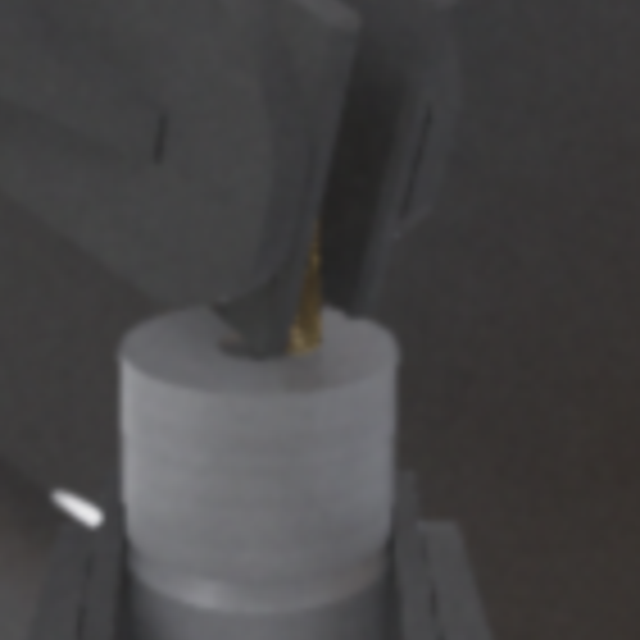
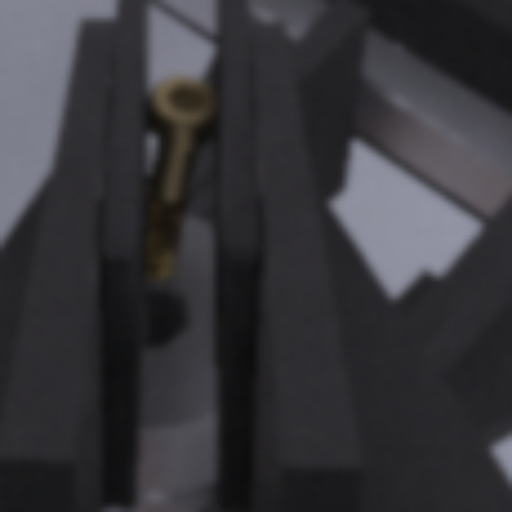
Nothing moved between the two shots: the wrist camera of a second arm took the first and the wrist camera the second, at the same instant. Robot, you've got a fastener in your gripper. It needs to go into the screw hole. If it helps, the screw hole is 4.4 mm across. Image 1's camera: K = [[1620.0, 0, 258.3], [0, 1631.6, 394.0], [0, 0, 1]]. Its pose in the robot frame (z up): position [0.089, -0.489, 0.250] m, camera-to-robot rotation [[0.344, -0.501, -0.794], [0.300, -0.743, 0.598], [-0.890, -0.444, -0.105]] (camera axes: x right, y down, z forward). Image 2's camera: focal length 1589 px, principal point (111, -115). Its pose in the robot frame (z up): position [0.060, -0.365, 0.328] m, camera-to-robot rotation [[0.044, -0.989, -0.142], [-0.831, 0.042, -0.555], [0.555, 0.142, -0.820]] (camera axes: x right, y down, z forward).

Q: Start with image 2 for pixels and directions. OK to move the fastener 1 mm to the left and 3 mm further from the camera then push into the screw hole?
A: Not yet. That move goes the wrong way. Tilt the fastener's back end 13° to the left and 7° nearer to the camera, pivoting on its tip. Move the fastener 1 mm to the left and 3 mm nearer to the camera. Then slide it straight in.
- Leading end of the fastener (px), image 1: (297, 341)
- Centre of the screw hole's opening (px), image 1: (258, 345)
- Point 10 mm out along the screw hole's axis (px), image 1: (258, 179)
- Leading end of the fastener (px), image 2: (154, 264)
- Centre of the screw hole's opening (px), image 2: (155, 315)
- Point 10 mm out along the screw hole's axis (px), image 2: (141, 246)
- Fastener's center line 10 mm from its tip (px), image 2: (171, 173)
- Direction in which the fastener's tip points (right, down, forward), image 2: [-0.10, 0.77, 0.63]
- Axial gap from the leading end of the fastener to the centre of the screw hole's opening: 1 mm
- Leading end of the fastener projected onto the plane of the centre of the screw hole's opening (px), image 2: (156, 272)
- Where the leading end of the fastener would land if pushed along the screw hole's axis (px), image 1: (297, 360)
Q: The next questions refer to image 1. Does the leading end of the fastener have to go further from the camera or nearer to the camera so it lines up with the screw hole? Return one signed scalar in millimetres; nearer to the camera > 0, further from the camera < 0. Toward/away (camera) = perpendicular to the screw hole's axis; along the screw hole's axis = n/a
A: -3
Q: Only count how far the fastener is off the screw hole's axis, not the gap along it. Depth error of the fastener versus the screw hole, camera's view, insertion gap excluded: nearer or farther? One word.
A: nearer
